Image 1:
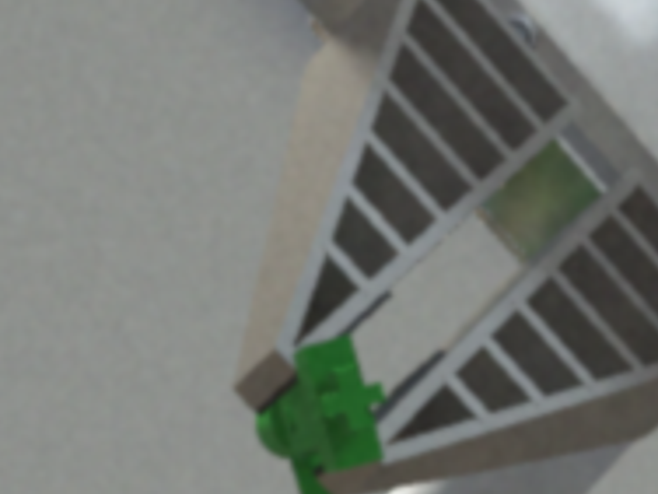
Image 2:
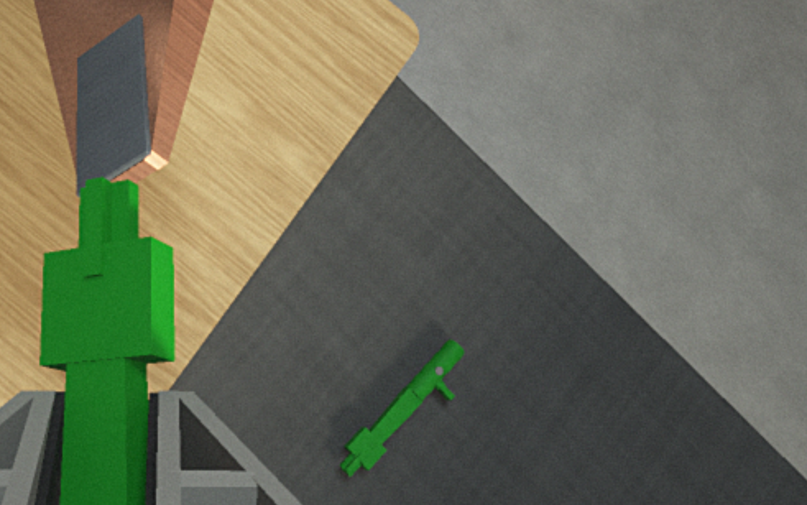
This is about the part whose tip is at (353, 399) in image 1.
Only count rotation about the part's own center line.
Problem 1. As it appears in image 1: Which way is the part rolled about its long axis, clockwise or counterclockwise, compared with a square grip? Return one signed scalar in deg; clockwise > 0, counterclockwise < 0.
28
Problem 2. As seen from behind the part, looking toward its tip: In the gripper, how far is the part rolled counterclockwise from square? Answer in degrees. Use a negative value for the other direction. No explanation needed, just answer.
28
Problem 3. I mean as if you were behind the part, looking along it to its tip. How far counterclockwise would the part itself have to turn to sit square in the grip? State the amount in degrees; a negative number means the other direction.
-28
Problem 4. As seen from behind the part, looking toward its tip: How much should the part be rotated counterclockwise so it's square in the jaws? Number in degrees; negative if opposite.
-28
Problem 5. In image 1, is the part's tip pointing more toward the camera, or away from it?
toward
